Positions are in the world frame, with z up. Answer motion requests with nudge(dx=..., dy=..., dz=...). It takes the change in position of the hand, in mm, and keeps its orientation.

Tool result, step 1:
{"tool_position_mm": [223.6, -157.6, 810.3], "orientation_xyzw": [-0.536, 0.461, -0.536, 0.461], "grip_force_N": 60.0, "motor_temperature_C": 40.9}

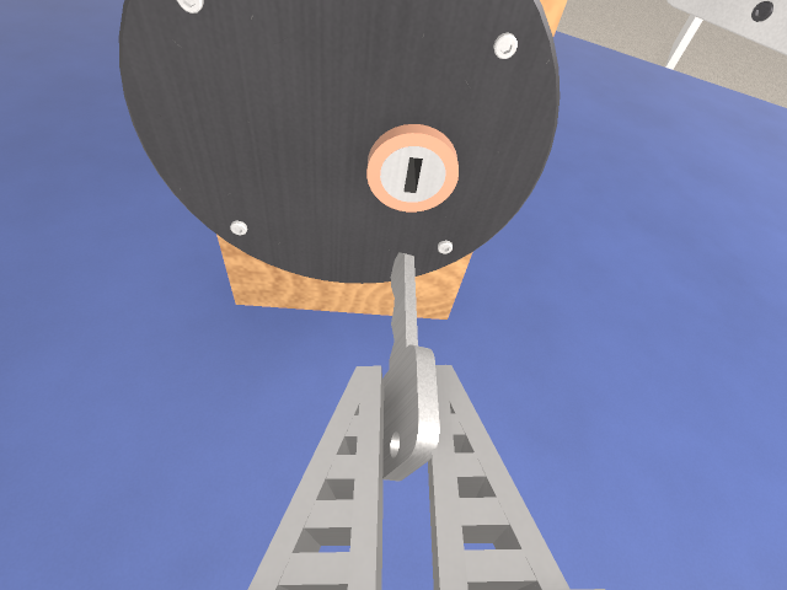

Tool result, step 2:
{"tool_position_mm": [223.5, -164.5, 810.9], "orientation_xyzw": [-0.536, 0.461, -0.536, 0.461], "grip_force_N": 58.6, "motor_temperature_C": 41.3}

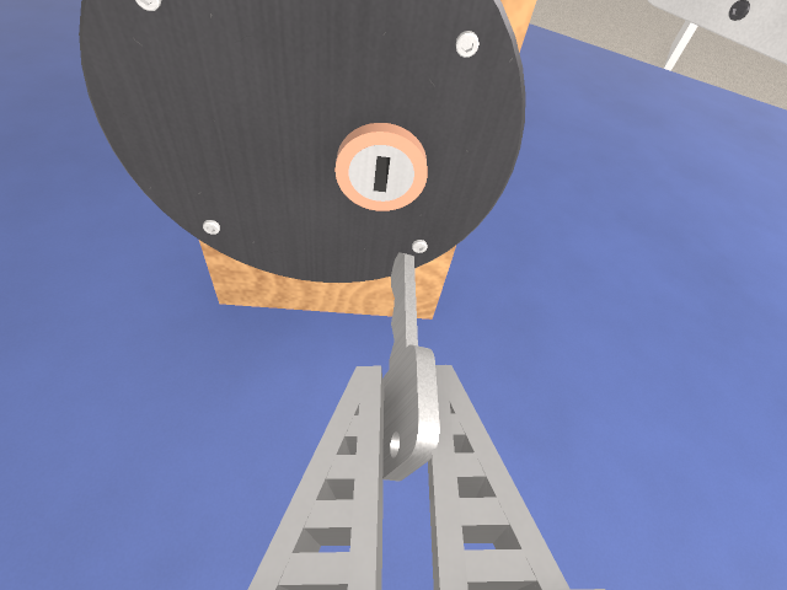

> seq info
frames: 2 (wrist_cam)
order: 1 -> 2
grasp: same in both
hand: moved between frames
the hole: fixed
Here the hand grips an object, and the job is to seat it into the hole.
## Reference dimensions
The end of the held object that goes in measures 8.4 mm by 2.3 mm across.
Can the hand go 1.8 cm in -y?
nudge(dx=0.0, dy=-18.0, dz=0.0)
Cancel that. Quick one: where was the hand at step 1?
[223.6, -157.6, 810.3]
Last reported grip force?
58.6 N
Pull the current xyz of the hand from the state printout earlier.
[223.5, -164.5, 810.9]
